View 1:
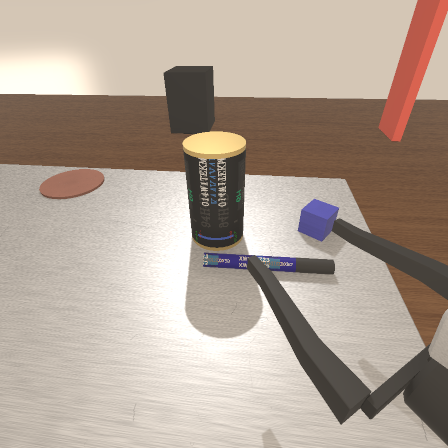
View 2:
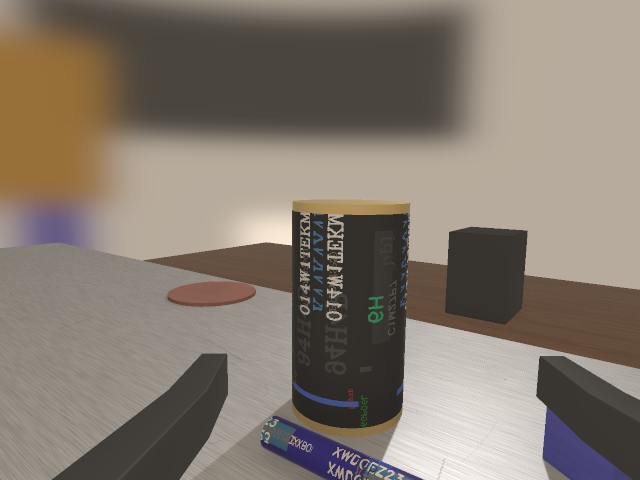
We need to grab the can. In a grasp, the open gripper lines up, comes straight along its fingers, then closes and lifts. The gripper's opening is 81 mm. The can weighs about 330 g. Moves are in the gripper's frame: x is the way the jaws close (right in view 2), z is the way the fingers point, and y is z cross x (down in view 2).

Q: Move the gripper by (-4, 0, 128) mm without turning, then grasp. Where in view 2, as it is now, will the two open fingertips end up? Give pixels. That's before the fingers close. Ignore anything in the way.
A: (269, 272) and (413, 273)

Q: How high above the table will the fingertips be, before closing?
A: 82 mm

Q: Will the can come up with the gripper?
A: Yes.
